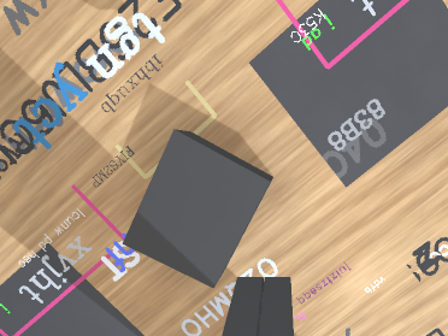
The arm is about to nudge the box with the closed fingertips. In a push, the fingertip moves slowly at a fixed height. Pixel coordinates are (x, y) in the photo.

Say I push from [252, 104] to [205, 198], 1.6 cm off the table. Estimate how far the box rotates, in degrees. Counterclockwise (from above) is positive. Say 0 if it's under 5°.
0
